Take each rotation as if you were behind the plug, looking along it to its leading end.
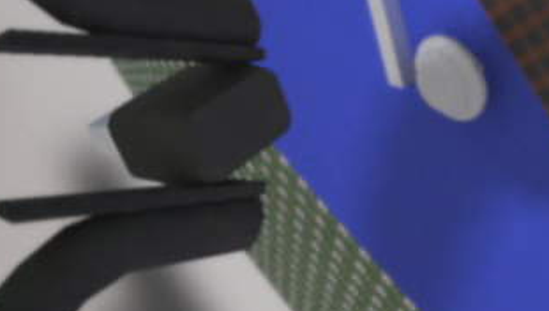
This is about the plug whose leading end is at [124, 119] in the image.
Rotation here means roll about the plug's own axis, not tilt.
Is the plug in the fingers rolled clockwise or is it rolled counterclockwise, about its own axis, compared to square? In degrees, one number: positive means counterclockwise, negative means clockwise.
28
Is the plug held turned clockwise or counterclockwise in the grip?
Counterclockwise
